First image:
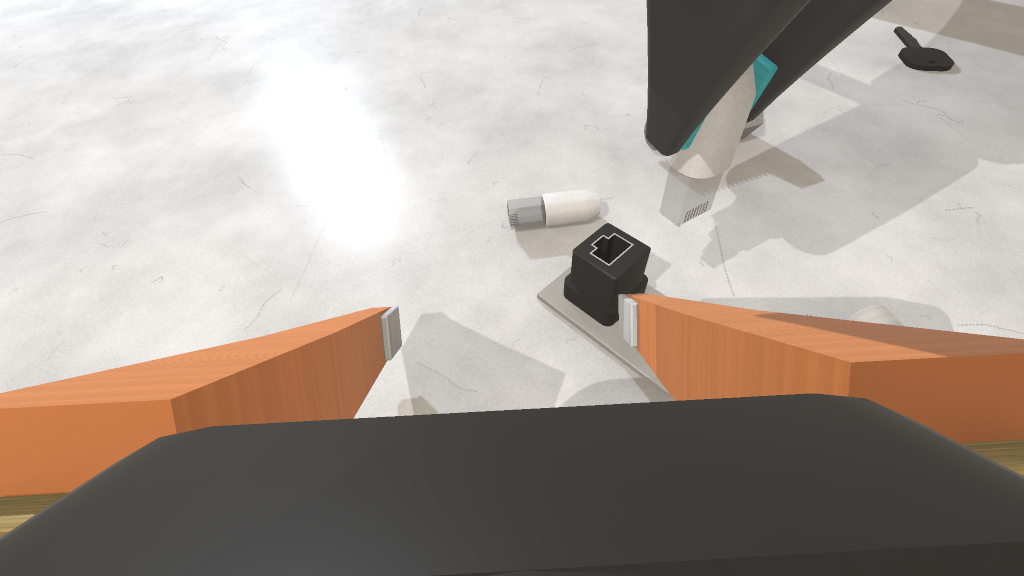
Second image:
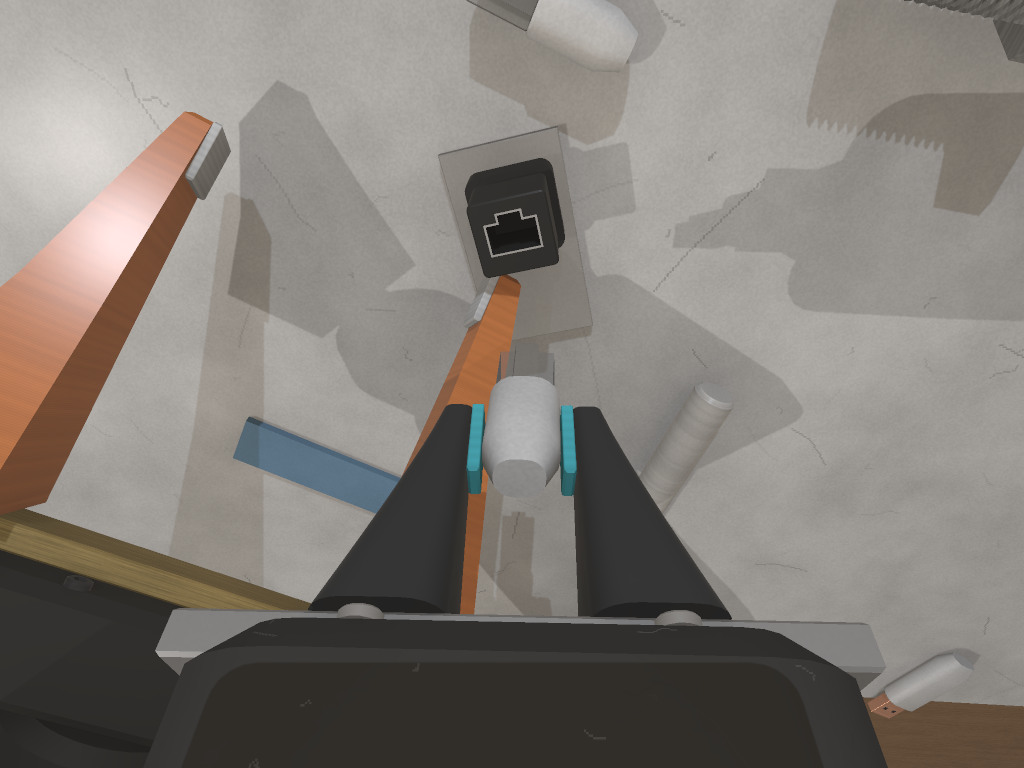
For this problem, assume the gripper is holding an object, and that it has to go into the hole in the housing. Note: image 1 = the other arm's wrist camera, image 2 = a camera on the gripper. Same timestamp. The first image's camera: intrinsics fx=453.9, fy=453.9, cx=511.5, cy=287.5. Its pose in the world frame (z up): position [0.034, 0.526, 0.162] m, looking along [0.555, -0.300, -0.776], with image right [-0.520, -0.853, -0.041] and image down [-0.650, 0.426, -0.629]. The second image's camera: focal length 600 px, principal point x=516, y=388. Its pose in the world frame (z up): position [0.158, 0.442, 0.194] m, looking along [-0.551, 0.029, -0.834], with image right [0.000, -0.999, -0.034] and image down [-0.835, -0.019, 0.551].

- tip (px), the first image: x=684, y=211
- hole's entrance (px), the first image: x=611, y=249
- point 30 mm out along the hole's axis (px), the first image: x=625, y=174
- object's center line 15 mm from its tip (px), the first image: x=698, y=162
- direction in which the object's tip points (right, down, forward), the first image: [0.07, 0.64, 0.76]
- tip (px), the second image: x=527, y=364
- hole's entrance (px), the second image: x=513, y=236
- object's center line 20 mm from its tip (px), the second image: x=523, y=416
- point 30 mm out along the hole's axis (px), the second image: x=507, y=287
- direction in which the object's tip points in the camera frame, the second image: [0.05, -0.53, 0.85]
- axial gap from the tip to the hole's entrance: 28 mm
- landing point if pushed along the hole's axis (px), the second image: x=529, y=308
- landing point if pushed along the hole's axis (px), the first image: x=661, y=280

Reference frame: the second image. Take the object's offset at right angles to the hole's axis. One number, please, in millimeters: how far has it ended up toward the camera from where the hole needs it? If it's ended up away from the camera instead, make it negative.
-19 mm

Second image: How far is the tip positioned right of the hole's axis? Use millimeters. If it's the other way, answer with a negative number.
5

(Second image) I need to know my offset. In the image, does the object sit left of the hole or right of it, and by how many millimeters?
Right of it, 5 mm

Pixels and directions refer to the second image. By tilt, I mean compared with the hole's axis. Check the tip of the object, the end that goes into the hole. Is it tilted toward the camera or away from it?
Away from it

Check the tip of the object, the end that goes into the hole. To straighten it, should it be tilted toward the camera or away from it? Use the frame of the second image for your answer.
Toward the camera

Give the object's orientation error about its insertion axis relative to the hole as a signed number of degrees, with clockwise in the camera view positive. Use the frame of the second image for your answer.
13°

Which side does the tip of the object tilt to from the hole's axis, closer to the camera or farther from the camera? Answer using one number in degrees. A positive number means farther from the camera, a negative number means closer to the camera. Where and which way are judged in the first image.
0

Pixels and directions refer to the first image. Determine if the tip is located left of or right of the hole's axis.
right

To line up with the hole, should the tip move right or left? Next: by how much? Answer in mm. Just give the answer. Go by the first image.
17 mm left
